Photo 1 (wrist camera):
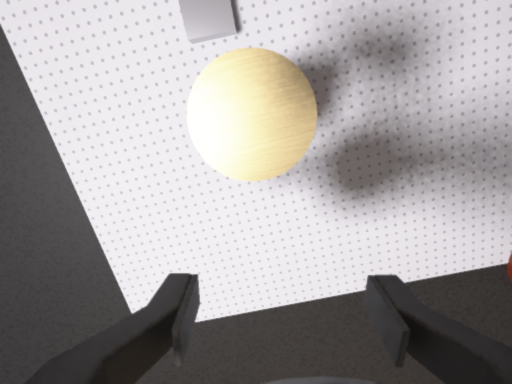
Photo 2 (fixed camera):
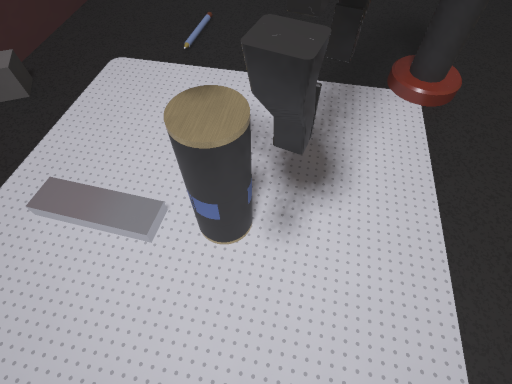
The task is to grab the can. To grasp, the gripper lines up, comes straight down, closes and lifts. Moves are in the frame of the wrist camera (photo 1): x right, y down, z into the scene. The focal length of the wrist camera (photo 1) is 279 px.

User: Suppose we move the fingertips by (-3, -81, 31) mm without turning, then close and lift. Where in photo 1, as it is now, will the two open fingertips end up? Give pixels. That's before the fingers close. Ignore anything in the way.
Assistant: (207, 106) and (335, 107)

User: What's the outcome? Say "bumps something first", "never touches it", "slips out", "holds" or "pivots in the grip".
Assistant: bumps something first
